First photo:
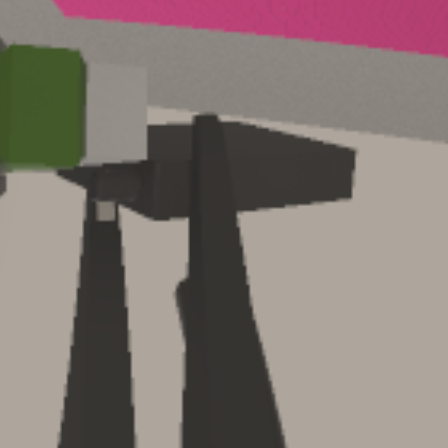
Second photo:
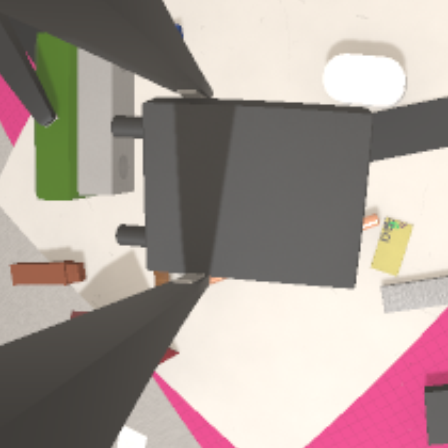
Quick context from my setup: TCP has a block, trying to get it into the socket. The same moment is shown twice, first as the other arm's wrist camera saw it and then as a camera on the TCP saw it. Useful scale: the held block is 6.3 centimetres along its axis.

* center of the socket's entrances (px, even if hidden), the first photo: (89, 124)
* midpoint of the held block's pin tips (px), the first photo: (59, 172)
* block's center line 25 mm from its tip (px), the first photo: (161, 165)
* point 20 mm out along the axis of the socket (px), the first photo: (183, 130)
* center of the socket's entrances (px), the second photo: (123, 113)
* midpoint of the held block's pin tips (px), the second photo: (115, 181)
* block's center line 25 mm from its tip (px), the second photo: (209, 188)
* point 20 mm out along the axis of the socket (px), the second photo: (192, 110)
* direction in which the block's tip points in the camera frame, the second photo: [-0.98, -0.08, 0.17]
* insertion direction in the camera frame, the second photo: [-0.96, -0.03, 0.26]
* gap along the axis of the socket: 2 mm
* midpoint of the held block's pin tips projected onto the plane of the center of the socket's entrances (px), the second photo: (110, 181)
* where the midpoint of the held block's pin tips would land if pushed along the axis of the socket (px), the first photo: (52, 172)

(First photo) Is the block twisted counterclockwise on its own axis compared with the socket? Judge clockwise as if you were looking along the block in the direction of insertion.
yes

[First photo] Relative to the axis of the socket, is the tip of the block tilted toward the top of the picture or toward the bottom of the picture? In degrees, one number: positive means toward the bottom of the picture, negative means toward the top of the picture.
5

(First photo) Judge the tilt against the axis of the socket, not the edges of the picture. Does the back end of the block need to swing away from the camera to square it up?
No

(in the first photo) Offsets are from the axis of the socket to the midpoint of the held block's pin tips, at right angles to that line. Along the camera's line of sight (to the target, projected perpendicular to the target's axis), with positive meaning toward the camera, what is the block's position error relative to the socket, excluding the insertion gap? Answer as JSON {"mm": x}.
{"mm": -18}

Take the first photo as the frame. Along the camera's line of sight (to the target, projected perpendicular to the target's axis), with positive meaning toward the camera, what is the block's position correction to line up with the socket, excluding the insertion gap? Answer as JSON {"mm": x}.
{"mm": 18}

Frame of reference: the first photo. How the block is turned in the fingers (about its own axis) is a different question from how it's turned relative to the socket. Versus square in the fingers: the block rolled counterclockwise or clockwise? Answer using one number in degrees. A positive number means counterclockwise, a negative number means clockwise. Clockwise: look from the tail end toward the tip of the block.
17
